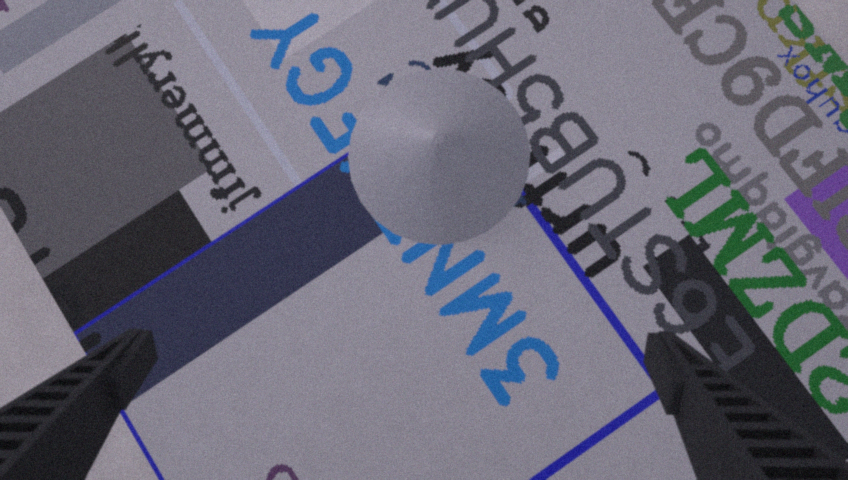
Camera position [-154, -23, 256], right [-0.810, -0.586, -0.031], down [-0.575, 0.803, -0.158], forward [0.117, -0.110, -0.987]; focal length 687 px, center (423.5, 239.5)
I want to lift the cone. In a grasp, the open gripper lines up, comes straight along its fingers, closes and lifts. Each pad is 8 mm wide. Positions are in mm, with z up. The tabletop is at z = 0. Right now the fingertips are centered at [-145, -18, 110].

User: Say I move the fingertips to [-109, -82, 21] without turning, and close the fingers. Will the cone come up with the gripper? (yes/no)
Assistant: no
